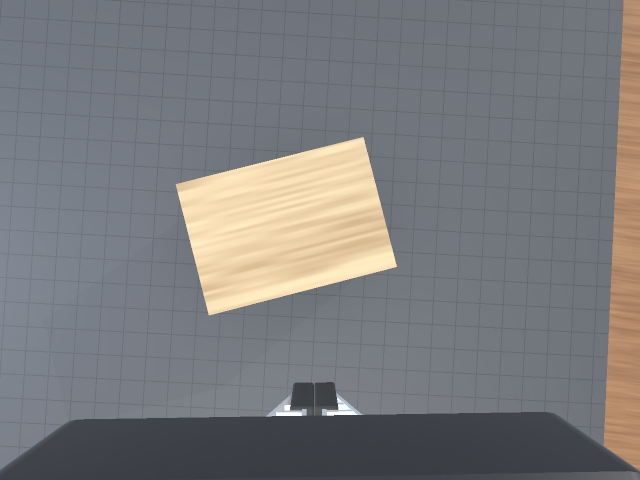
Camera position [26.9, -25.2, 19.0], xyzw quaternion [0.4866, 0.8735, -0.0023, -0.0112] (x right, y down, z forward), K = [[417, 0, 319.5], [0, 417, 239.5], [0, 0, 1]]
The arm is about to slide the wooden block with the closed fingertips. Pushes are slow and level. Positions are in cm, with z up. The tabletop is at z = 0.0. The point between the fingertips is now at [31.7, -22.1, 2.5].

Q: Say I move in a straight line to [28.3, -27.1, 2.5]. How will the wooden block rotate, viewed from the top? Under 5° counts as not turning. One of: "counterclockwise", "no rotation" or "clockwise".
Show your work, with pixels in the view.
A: The push goes from [314, 391] to [251, 250].
In the view, it goes mostly up.
The center of mass is at [290, 228].
The push's line passes left of the center of mass.
Pushing up, left of the center of mass, turns it clockwise.
Answer: clockwise
